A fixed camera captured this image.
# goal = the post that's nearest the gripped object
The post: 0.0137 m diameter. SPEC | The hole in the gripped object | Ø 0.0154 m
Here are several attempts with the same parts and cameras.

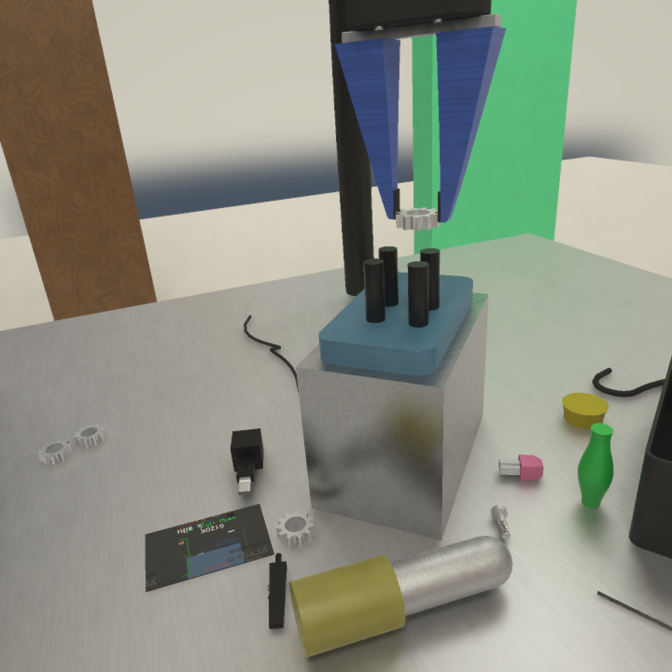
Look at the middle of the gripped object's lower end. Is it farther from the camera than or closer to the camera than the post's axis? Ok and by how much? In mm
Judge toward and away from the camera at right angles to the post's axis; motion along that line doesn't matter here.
0 mm
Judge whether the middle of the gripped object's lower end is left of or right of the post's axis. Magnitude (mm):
0 mm
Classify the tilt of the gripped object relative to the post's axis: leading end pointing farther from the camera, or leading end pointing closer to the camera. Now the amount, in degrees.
0°
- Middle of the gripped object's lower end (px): [417, 225]

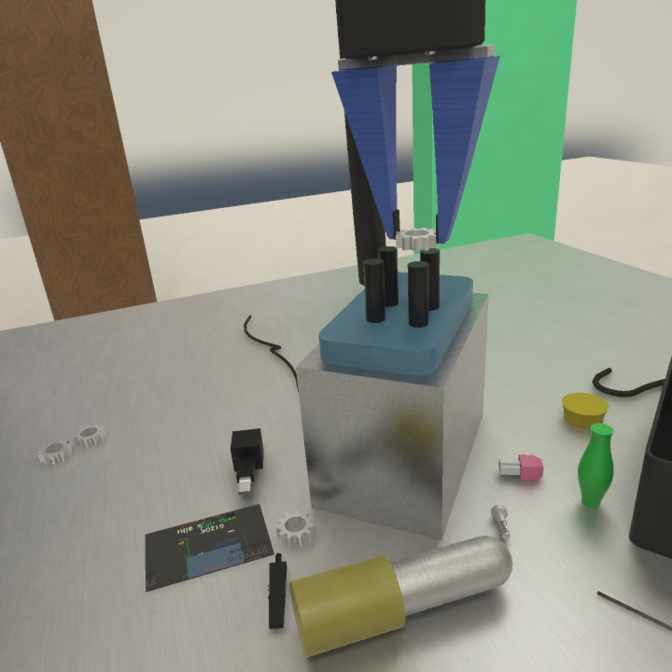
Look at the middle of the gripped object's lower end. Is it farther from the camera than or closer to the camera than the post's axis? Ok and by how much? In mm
Farther, 2 mm
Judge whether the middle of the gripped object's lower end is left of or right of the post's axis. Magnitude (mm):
Left, 1 mm
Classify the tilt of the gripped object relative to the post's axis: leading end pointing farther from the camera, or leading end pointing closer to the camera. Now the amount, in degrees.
0°
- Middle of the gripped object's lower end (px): [417, 245]

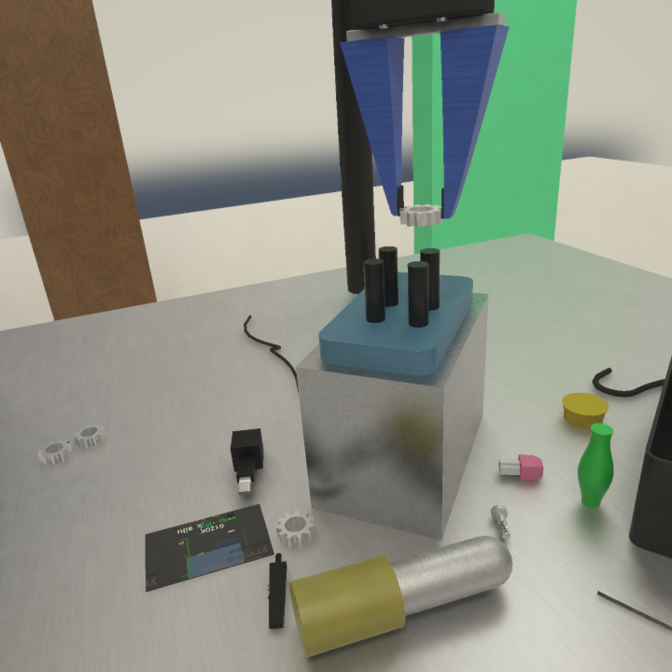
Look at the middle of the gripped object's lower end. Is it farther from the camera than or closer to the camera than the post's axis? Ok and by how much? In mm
Farther, 5 mm
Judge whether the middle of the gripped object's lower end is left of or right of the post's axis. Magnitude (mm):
Right, 2 mm
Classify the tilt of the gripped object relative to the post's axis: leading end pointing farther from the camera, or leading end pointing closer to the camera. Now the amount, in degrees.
0°
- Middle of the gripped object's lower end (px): [421, 221]

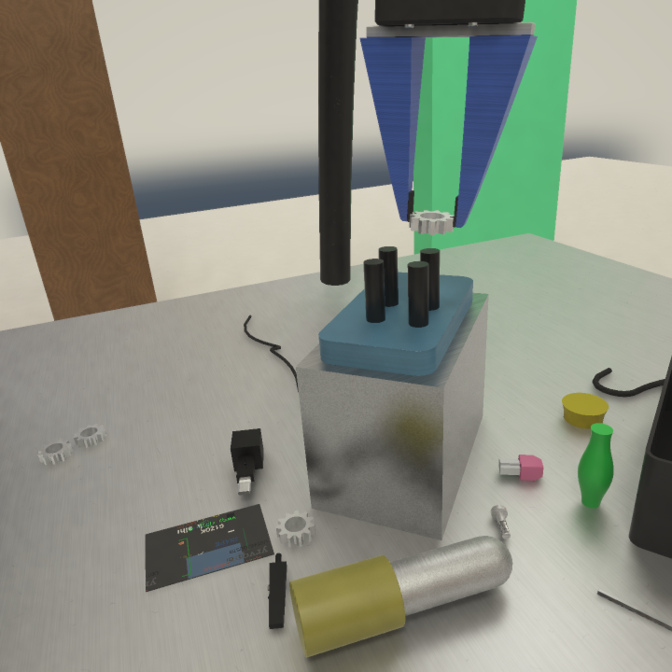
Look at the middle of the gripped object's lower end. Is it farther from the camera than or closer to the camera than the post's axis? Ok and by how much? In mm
Closer, 3 mm
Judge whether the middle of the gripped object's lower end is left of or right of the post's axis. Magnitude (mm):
Right, 8 mm
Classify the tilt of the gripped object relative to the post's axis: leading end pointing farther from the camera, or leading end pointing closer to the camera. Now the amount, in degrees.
Farther, 2°
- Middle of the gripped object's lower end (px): [431, 228]

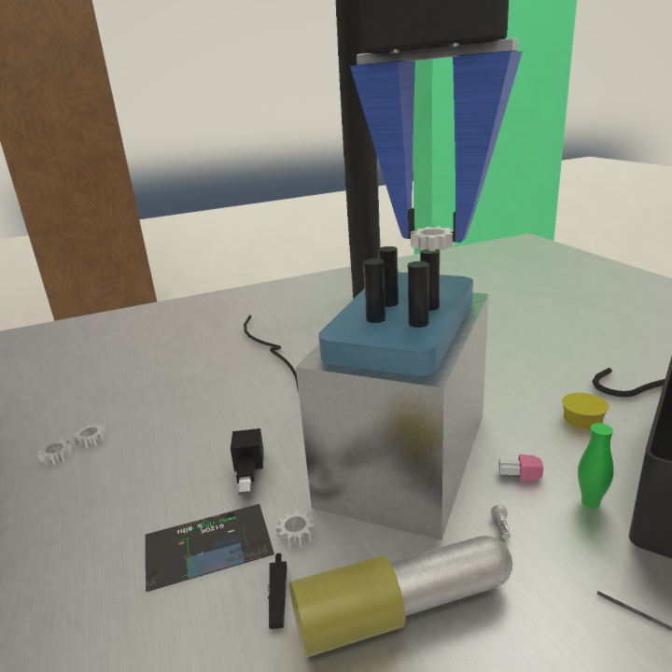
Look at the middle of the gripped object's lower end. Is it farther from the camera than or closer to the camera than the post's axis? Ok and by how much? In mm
Closer, 3 mm
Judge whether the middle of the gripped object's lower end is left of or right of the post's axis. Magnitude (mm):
Right, 9 mm
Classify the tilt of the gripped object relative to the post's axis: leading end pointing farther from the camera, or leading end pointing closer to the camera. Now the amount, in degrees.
0°
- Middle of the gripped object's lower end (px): [432, 244]

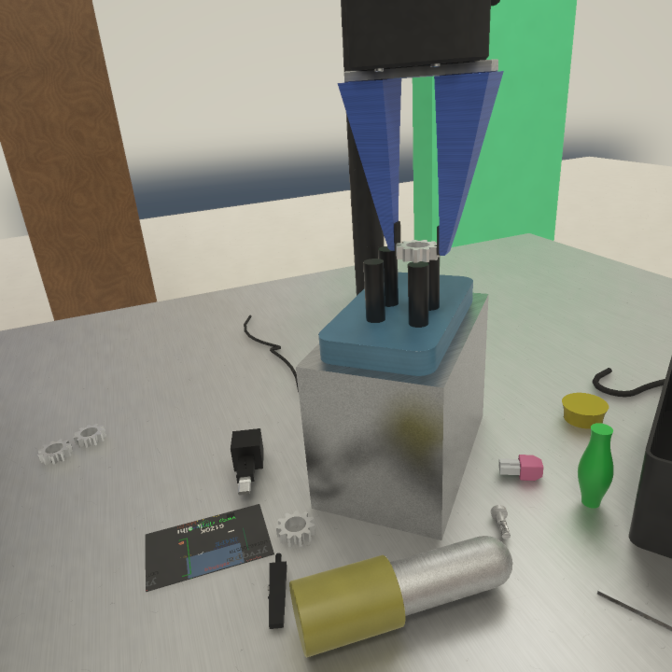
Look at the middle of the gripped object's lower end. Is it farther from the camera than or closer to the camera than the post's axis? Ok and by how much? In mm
Closer, 1 mm
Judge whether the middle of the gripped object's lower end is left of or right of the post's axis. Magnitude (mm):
0 mm
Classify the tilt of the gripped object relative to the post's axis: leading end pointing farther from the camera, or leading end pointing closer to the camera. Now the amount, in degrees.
Closer, 2°
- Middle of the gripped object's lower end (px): [417, 257]

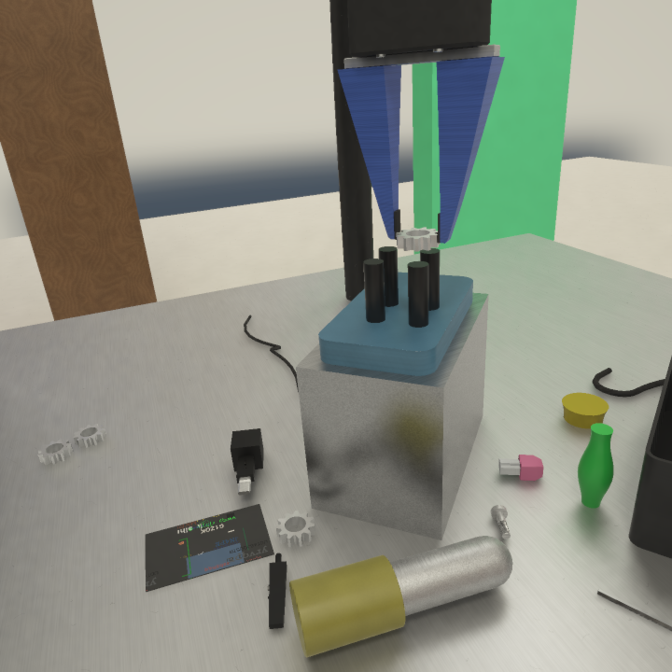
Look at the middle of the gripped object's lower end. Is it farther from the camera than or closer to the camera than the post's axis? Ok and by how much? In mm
Farther, 2 mm
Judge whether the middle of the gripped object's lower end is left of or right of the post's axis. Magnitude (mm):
0 mm
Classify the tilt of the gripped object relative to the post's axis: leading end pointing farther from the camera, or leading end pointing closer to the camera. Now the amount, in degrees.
Farther, 1°
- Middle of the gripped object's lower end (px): [418, 245]

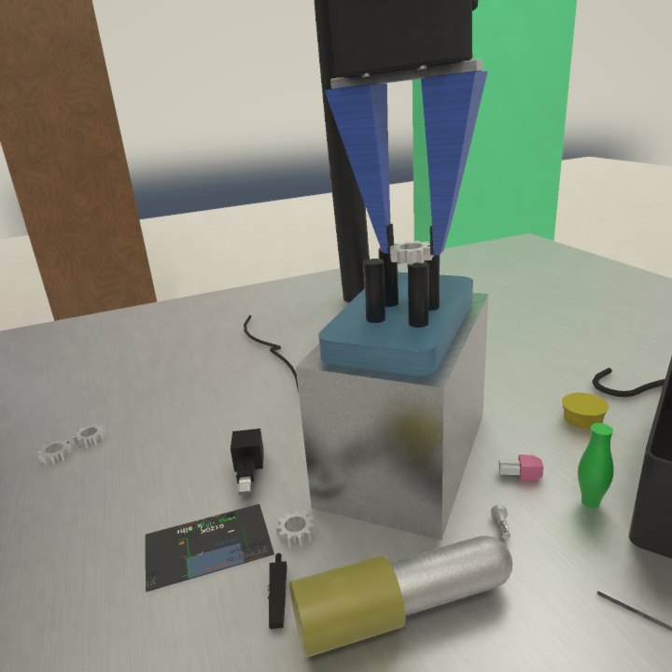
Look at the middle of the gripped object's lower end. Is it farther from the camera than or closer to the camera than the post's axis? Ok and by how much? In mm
Farther, 1 mm
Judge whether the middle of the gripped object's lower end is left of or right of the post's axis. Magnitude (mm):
Left, 4 mm
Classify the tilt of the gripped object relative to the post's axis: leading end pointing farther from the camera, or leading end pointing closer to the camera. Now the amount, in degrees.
Closer, 1°
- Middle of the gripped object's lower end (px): [411, 258]
